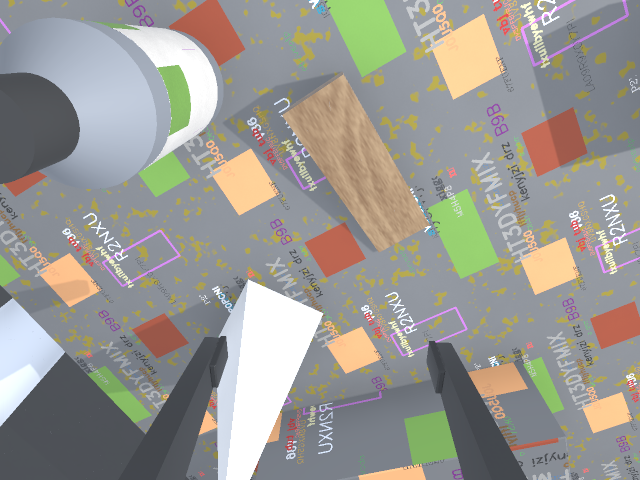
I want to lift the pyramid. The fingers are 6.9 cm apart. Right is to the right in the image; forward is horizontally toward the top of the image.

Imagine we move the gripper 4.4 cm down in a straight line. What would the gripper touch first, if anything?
Nothing
